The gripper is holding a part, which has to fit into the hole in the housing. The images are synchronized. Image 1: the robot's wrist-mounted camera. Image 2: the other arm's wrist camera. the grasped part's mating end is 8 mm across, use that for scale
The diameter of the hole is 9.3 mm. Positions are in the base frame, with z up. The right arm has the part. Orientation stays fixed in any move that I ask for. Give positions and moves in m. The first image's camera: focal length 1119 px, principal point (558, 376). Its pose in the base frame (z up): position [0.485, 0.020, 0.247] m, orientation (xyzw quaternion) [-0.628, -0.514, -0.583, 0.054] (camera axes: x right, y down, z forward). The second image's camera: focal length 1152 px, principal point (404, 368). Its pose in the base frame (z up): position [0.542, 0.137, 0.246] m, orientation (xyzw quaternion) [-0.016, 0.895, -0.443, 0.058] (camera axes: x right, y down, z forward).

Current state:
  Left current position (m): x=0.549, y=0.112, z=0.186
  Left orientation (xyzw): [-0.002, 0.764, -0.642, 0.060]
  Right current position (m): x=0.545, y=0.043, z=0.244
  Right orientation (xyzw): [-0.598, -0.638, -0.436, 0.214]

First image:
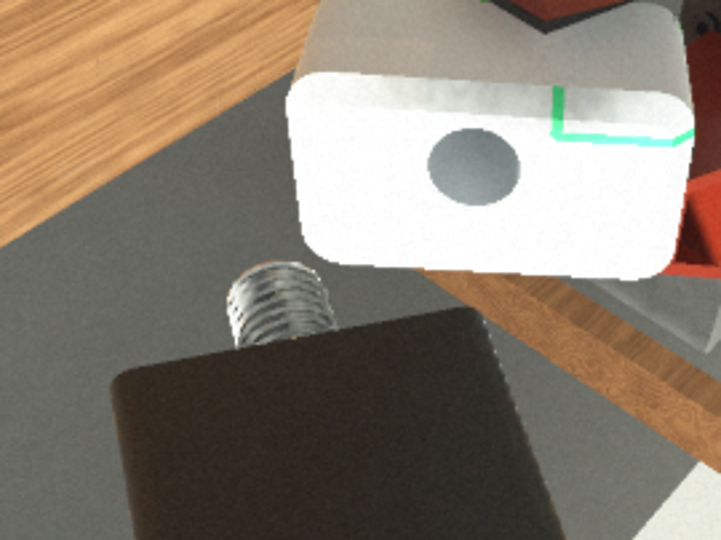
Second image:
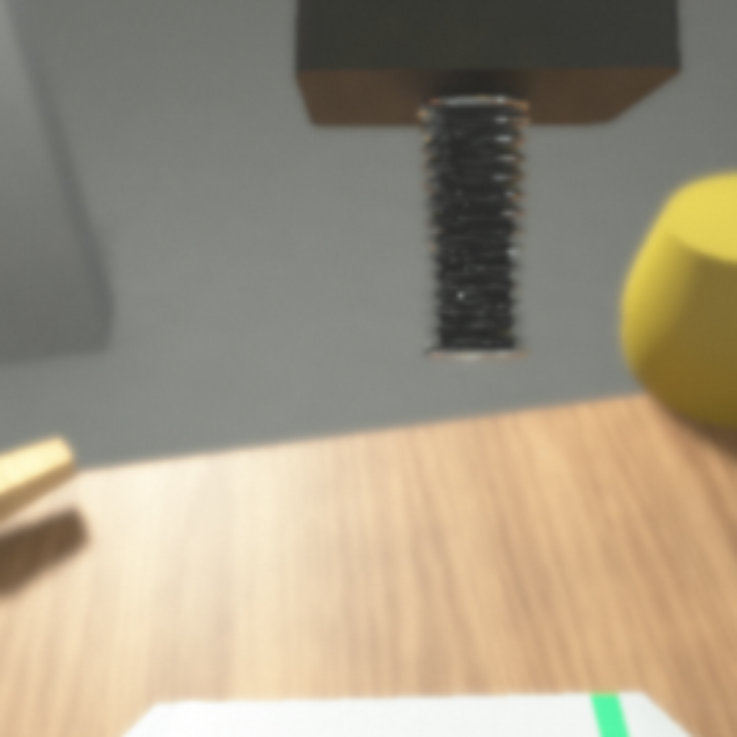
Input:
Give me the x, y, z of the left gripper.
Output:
x=0.549, y=0.112, z=0.186

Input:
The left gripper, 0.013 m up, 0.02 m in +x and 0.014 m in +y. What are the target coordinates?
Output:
x=0.569, y=0.126, z=0.199
